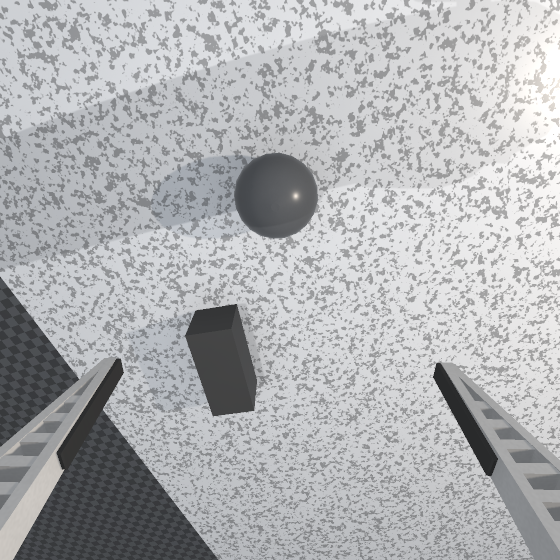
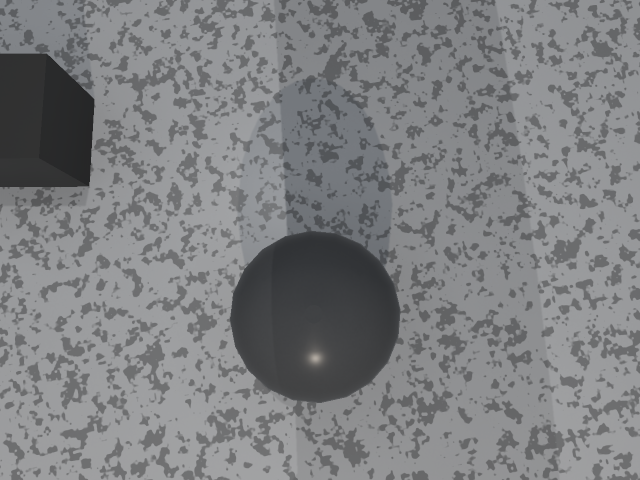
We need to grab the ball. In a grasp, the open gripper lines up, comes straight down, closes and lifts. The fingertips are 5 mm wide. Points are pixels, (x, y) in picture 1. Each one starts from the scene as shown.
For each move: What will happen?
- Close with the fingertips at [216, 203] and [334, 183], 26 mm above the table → It's held firmly, and lifts cleanly.
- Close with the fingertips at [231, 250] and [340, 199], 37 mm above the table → A finger catches its edge, and pushes it aside.
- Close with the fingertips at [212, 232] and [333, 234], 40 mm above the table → It slips out as the fingers close.
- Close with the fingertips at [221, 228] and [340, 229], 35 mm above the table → It slips out as the fingers close.
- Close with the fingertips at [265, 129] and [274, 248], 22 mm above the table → It's held firmly, and lifts cleanly.
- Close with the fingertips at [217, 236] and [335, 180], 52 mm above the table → It slips out of the fingers as they lift.
